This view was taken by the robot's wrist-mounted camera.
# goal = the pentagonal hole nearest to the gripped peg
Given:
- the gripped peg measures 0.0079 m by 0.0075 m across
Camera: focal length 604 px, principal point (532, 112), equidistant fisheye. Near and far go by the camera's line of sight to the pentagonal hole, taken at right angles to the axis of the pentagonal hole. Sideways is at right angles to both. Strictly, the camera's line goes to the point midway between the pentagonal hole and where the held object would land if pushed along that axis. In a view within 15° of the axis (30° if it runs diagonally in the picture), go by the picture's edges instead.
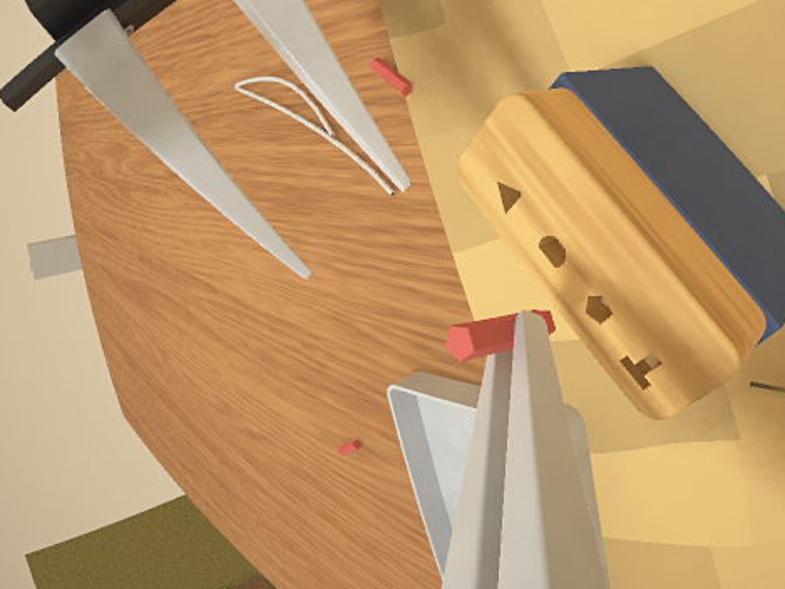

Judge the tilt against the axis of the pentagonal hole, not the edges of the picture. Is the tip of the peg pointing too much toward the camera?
No
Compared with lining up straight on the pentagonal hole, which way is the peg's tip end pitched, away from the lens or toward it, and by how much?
Away from the lens, 11°
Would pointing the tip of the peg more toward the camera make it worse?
No
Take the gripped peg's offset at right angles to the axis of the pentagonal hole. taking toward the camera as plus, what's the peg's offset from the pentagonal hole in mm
-2.4 mm
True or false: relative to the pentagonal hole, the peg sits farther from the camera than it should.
True
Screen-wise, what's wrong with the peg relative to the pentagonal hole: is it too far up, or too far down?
It's too far up on the screen.
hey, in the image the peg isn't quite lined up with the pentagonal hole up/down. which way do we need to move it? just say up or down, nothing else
down
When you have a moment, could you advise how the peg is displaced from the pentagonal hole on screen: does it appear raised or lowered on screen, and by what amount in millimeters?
Raised, 4.7 mm
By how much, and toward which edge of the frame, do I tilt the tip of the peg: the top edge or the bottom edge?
10° toward the top edge
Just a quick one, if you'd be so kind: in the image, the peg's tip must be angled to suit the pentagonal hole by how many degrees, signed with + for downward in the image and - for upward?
-10°
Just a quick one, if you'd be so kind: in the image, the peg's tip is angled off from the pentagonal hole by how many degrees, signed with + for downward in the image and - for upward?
+10°
